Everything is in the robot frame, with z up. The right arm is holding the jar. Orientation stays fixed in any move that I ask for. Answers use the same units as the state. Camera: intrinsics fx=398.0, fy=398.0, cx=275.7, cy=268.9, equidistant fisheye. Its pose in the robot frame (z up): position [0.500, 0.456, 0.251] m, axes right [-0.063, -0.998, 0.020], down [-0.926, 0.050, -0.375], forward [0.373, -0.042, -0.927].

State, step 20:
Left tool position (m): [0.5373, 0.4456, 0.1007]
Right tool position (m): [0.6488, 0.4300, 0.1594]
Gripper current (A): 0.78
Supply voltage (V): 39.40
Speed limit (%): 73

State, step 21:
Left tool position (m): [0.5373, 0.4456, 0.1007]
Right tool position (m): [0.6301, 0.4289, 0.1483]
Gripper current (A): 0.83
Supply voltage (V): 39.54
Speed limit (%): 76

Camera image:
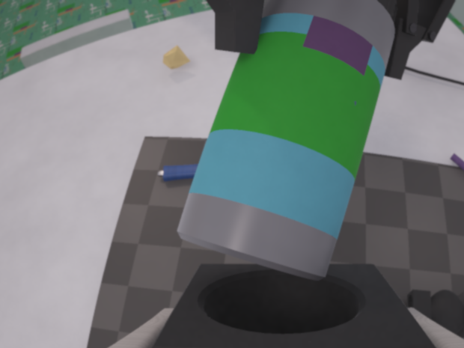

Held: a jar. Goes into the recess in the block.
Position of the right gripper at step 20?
[0.6488, 0.4300, 0.1594]
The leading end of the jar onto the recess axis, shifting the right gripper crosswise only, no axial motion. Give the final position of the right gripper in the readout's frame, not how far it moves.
[0.6268, 0.4174, 0.1516]
